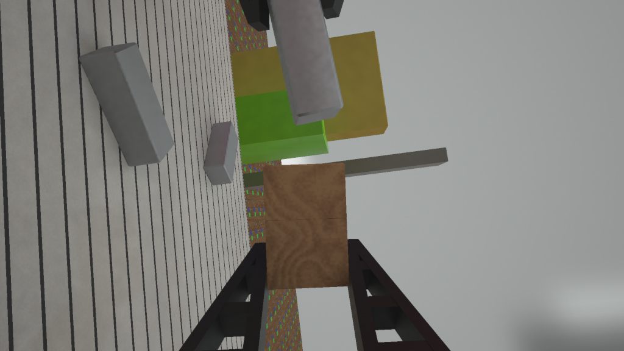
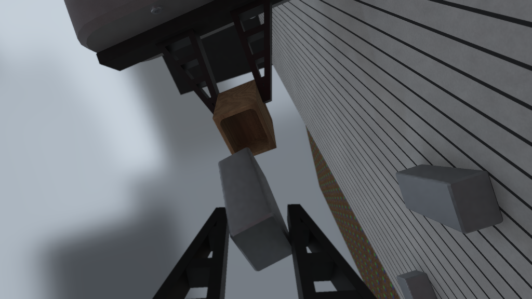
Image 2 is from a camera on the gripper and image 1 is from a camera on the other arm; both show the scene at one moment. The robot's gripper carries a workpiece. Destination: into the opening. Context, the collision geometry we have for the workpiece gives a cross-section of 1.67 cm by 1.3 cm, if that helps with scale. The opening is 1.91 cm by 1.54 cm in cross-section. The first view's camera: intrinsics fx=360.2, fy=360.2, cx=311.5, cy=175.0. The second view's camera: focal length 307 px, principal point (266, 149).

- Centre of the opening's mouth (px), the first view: (304, 165)
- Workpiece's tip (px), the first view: (317, 117)
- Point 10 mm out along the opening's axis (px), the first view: (302, 127)
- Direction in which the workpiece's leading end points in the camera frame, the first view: [0.22, 0.98, 0.01]
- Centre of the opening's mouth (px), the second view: (245, 134)
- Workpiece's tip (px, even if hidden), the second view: (242, 170)
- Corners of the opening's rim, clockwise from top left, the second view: (218, 121), (254, 107), (271, 146), (237, 158)
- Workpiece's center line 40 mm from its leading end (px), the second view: (264, 243)
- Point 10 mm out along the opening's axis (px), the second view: (245, 146)
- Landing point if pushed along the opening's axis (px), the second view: (243, 152)
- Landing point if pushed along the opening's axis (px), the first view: (319, 165)

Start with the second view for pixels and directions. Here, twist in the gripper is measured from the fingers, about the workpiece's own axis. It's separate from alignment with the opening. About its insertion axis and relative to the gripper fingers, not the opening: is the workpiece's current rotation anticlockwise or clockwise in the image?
anticlockwise

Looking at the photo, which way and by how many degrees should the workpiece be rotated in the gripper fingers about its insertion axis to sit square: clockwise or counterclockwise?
clockwise, 24°

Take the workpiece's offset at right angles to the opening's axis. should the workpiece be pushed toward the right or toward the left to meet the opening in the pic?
toward the right

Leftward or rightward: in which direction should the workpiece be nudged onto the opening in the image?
Rightward

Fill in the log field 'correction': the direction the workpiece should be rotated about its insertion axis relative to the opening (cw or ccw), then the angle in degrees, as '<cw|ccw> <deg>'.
cw 3

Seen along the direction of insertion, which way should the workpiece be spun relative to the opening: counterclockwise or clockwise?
It should be spun clockwise.

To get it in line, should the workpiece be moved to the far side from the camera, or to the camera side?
To the camera side, 8.6 mm.

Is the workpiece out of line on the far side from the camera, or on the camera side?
On the far side from the camera, 8.6 mm.

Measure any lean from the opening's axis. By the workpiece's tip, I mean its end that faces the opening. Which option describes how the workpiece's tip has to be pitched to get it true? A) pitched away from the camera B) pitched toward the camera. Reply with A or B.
B

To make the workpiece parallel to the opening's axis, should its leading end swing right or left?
Right

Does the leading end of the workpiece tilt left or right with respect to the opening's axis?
Left

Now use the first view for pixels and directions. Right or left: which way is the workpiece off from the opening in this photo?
It's off to the right.

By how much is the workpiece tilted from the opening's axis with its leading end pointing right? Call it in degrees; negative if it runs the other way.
10

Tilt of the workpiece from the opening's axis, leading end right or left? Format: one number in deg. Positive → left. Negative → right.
-10

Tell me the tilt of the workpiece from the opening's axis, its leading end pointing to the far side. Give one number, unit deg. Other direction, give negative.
1
